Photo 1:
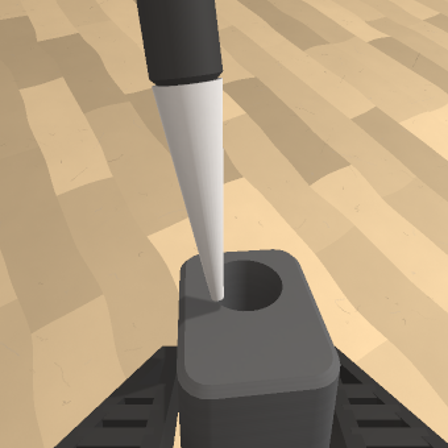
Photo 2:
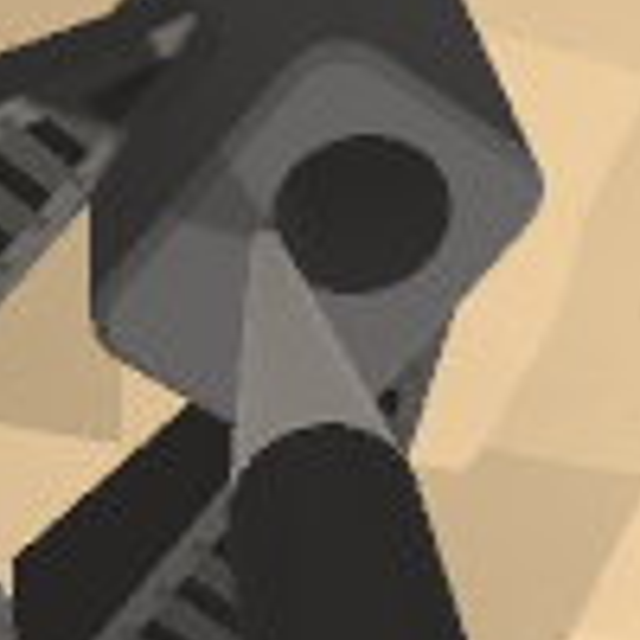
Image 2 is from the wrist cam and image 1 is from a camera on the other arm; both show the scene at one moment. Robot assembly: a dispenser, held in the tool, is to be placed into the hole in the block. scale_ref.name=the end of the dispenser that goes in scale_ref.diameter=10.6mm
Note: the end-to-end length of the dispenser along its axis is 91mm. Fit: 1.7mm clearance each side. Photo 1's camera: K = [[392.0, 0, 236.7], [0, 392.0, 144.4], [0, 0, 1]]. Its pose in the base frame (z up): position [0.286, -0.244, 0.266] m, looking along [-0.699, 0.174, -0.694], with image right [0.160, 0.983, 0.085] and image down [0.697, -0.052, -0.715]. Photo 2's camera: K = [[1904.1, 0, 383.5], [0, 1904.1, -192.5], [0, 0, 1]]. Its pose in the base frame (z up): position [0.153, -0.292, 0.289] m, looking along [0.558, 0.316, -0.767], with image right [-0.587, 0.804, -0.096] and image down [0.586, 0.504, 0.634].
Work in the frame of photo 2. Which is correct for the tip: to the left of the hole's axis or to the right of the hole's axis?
Left

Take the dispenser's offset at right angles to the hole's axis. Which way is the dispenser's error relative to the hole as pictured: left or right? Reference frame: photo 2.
Left

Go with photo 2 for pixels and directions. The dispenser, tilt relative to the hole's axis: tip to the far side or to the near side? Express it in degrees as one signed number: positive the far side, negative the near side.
9

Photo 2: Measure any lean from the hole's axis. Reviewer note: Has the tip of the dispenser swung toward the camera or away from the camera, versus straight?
The tip has swung 9° away from the camera.
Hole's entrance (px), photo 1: (244, 283)
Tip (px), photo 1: (217, 297)
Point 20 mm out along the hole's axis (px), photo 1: (246, 186)
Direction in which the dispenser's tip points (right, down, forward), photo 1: [0.11, 0.97, 0.24]
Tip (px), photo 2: (266, 243)
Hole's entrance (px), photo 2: (361, 215)
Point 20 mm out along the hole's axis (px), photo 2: (404, 376)
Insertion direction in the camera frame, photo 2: [-0.15, -0.34, 0.93]
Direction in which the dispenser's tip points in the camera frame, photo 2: [-0.15, -0.18, 0.97]
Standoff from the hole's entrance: 0.002 m
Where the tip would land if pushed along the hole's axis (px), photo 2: (263, 230)
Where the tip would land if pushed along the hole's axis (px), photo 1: (217, 305)
